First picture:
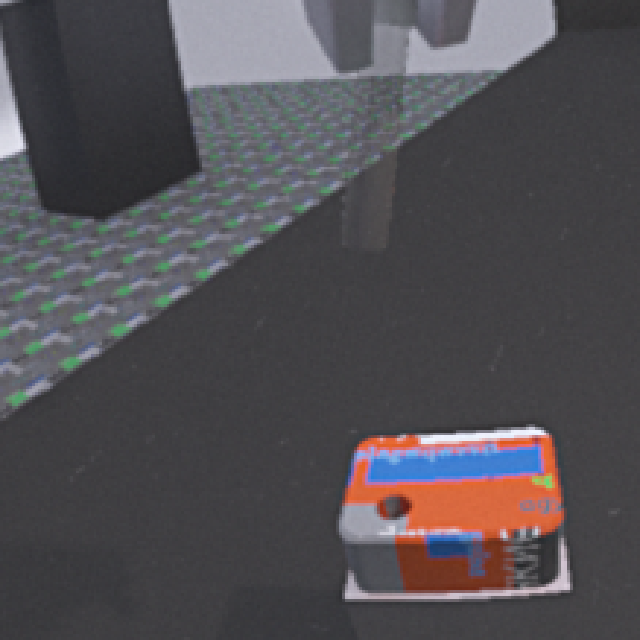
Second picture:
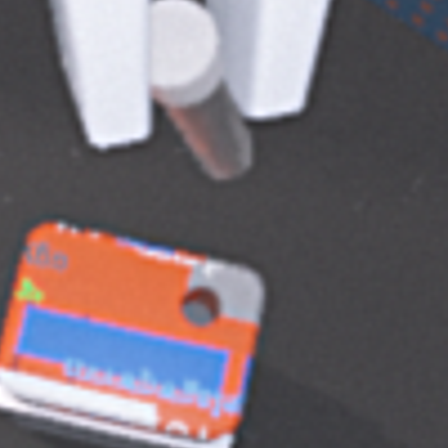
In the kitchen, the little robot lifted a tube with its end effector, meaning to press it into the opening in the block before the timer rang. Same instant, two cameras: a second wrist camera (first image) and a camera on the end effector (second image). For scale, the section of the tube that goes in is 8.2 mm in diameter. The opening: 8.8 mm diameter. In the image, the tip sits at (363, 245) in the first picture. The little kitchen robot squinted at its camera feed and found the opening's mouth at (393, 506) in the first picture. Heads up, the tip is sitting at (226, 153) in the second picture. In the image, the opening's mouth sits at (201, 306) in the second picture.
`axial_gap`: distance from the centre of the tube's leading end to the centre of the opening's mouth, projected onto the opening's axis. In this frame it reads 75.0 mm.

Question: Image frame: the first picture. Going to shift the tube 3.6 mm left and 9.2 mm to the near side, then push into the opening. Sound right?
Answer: Not yet. That move goes the wrong way. Tilt the tube's back end 14 degrees left and 3 degrees to the near side, pivoting on its tip. Shift the tube 3.6 mm left and 9.2 mm to the far side. Then slide it straight in.
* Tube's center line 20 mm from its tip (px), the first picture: (374, 134)
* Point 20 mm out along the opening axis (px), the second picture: (211, 288)
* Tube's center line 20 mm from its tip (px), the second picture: (205, 112)
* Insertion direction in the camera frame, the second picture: [-0.07, 0.25, 0.96]
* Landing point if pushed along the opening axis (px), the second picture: (185, 264)
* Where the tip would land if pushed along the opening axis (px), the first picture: (413, 530)

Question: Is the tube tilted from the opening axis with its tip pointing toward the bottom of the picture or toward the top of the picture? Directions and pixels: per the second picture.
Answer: Up

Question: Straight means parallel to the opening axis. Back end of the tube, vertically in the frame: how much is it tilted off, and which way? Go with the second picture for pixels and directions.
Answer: 3°, down
